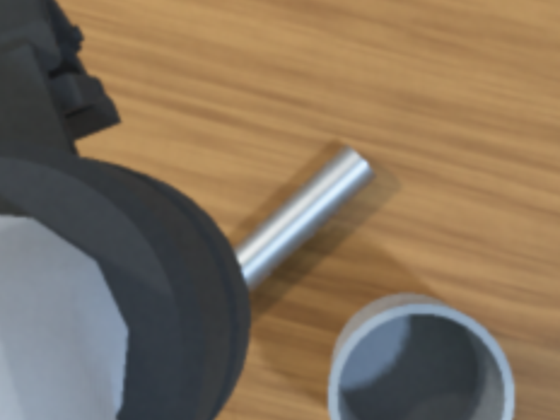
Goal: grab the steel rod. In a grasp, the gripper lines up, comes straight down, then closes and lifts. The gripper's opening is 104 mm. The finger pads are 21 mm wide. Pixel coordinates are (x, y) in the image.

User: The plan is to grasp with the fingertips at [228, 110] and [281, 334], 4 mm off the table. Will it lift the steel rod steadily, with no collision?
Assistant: Yes.
